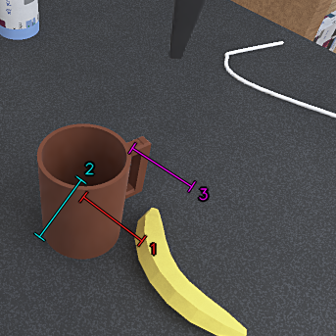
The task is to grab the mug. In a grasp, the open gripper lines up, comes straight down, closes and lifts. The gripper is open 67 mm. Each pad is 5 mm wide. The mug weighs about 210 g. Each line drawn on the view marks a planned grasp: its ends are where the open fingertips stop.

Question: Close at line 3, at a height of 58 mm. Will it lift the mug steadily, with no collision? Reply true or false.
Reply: false
